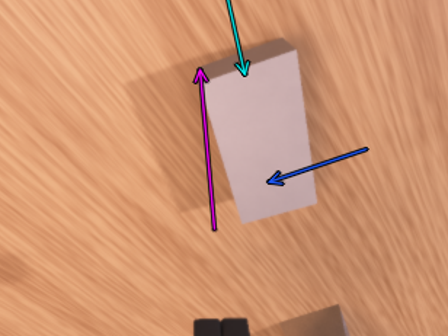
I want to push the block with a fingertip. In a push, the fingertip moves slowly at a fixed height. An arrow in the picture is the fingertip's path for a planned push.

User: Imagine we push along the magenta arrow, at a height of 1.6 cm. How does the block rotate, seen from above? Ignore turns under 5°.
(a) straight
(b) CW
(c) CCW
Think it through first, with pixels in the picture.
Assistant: The push goes from (214, 229) to (200, 70).
In the picture, it goes mostly up.
The center of mass is at (260, 139). Projected to the push's height, it's at (262, 144).
The push's line passes left of the center of mass.
Pushing up, left of the center of mass, turns it clockwise.
Answer: b
